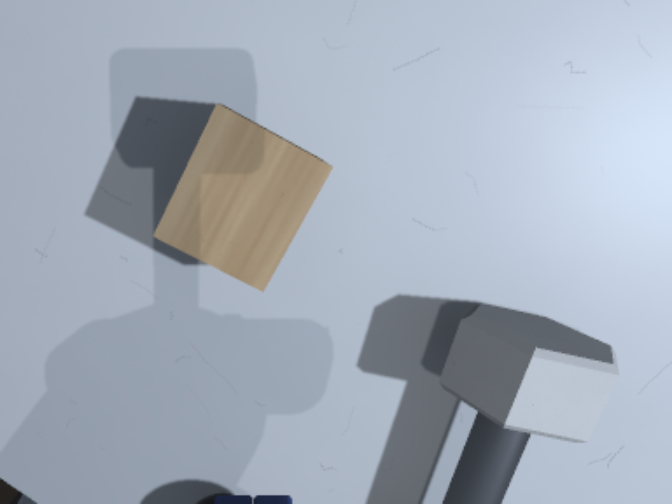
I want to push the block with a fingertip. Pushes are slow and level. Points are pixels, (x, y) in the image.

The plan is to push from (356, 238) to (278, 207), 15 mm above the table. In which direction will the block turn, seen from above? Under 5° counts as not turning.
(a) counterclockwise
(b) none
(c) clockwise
b
